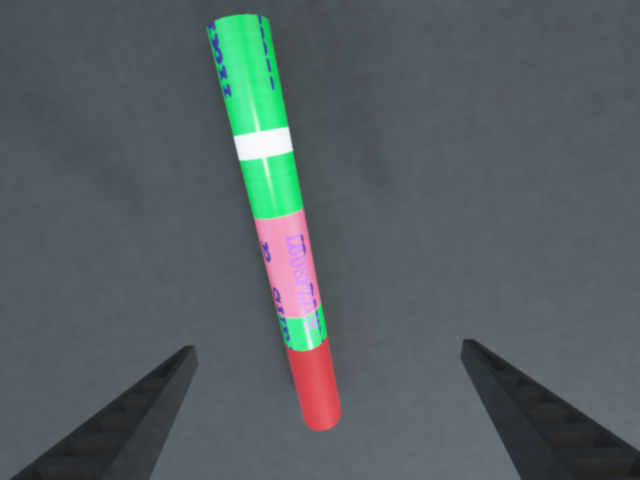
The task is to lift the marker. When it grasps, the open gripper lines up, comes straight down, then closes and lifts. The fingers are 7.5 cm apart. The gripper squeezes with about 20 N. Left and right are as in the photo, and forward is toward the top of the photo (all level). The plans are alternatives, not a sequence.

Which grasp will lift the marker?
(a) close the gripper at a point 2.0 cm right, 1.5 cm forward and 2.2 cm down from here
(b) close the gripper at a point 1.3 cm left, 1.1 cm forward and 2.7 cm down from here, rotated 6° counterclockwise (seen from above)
(b)

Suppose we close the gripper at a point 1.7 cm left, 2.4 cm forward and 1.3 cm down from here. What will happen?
The fingers miss it, and close on air.

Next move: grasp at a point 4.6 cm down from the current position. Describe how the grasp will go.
A finger hits the table on the way in.

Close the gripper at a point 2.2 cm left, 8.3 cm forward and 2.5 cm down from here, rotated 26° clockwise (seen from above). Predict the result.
A finger catches its edge, and pushes it aside.

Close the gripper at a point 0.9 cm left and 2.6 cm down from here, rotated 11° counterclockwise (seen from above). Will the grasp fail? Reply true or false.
false

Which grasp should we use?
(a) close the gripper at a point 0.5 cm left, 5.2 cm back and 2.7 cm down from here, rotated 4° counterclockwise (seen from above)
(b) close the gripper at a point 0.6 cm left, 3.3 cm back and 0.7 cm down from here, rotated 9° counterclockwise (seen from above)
(a)

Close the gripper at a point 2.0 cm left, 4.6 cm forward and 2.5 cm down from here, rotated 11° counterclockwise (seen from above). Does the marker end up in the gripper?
Yes

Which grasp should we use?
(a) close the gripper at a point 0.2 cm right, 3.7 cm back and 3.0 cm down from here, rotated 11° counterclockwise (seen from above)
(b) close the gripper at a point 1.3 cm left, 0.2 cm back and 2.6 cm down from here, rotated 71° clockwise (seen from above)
(a)
